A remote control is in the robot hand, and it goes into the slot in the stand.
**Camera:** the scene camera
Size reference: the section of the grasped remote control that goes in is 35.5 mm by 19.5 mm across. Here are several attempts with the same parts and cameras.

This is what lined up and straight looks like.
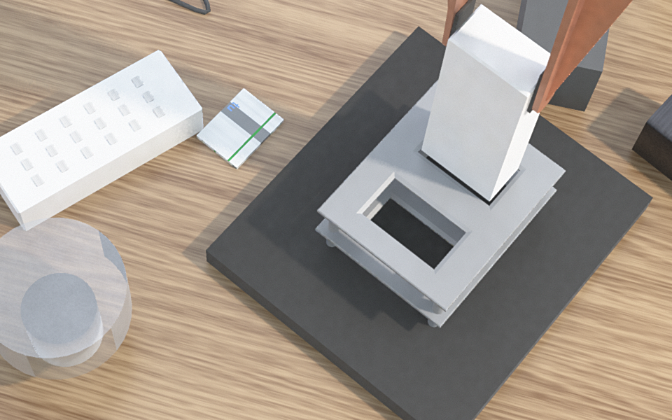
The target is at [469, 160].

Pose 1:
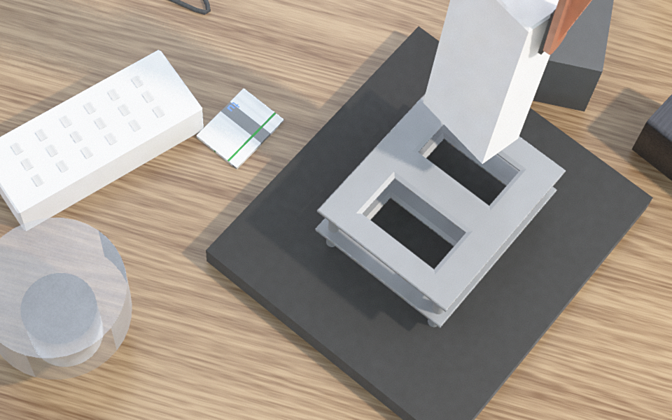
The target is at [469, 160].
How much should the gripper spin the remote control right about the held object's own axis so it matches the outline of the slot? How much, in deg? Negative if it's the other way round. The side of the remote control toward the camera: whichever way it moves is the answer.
11
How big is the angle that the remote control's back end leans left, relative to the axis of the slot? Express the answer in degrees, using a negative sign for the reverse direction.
-1
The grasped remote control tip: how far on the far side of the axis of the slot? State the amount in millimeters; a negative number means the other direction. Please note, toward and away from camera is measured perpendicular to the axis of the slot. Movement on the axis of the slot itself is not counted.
5
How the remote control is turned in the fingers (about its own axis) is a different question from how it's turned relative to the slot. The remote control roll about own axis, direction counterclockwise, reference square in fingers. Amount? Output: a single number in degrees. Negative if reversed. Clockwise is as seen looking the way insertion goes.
-11

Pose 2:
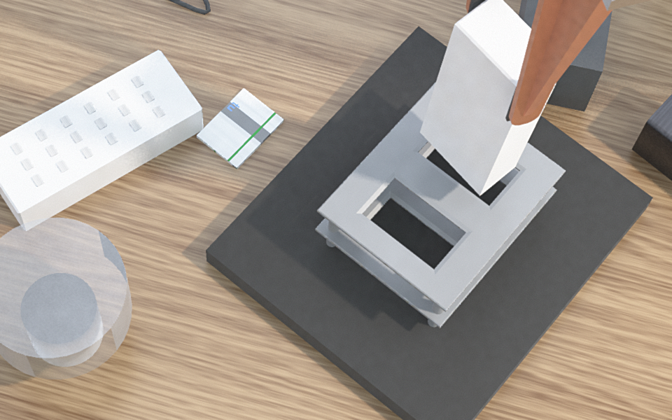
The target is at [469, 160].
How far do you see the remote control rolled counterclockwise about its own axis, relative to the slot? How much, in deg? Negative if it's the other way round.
-9
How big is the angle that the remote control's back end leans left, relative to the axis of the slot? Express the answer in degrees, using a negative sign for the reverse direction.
-2
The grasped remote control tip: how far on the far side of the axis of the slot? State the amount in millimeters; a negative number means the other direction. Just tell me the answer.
-5
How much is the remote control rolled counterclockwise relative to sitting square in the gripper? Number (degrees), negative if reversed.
24

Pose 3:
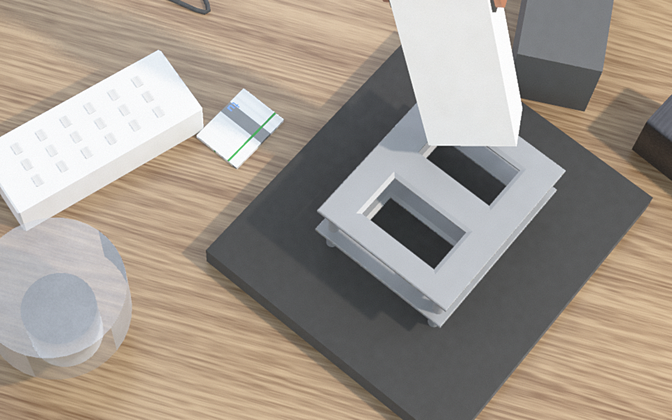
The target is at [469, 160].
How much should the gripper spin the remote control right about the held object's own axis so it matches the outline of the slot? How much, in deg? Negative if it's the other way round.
-30
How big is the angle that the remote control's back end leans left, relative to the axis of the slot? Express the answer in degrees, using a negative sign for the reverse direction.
19
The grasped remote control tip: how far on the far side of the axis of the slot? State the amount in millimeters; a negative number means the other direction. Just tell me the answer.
5

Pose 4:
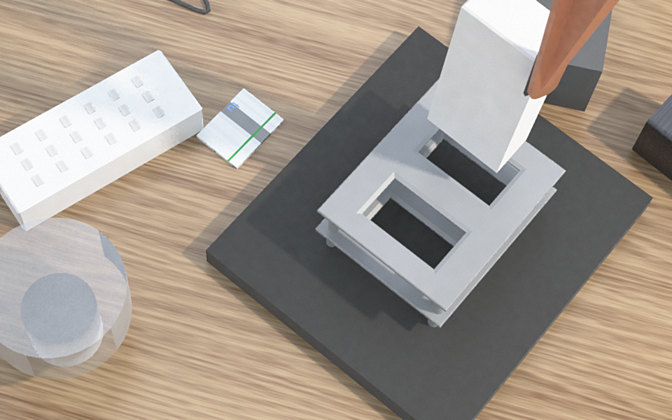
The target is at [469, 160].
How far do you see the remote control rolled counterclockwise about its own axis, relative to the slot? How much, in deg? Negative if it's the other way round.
0
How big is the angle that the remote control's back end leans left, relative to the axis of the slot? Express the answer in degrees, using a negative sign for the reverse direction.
-2
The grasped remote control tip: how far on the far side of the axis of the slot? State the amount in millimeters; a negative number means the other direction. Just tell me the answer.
3
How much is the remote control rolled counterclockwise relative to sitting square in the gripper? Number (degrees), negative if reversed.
25

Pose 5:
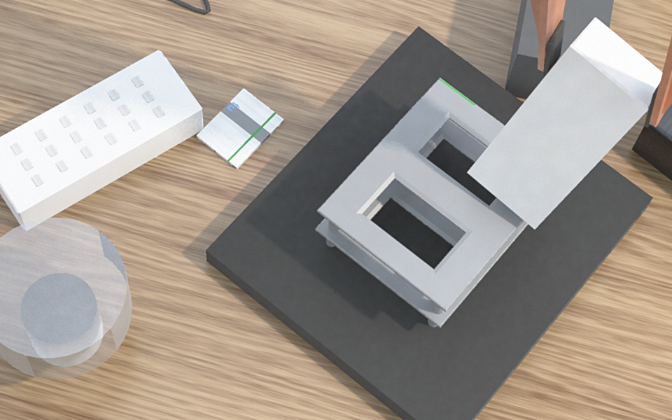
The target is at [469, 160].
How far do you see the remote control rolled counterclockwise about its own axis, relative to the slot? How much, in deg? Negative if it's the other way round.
2
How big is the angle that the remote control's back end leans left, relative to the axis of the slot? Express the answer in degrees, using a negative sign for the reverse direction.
-13
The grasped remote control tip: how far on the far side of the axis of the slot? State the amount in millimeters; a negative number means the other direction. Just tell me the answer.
-8
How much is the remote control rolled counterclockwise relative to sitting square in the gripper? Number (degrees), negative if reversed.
-4
